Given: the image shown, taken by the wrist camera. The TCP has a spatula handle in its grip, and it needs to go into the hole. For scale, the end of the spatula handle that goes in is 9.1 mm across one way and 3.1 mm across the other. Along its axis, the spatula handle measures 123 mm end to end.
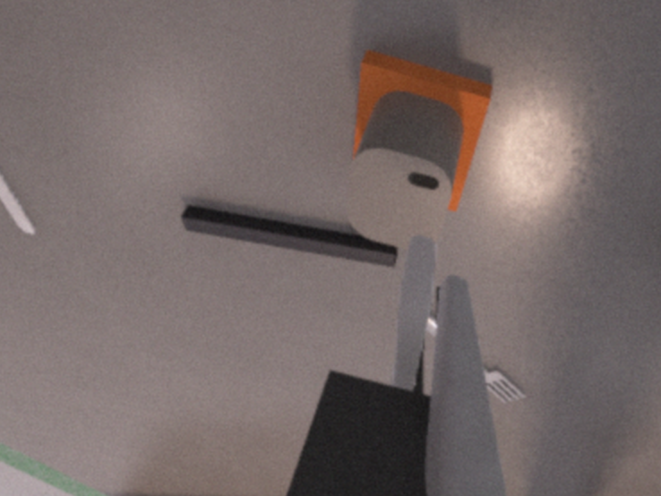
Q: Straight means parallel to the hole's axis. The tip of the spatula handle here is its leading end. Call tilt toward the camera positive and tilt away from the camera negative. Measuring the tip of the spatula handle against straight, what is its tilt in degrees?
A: -22°
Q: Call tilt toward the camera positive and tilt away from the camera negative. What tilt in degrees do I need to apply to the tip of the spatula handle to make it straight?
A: +22°
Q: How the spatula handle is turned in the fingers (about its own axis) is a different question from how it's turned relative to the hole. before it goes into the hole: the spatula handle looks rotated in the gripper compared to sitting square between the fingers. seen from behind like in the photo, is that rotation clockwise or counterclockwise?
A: counterclockwise
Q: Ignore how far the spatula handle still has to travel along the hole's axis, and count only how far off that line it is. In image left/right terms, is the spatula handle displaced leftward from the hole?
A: No
